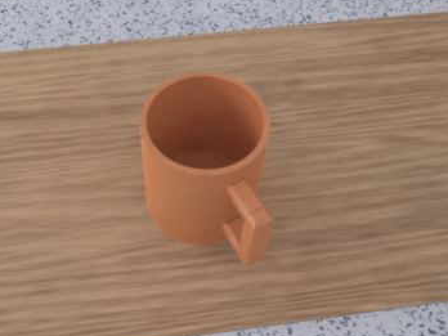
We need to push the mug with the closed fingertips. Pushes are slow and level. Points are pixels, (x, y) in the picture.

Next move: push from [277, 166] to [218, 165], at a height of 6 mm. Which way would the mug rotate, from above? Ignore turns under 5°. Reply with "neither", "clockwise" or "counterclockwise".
counterclockwise
